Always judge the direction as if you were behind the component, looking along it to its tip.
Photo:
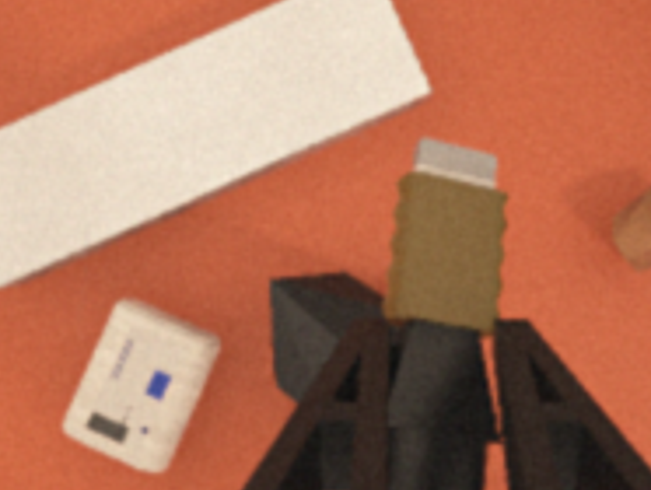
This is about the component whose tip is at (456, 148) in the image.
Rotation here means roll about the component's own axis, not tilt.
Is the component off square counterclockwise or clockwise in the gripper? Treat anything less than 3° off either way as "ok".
Clockwise
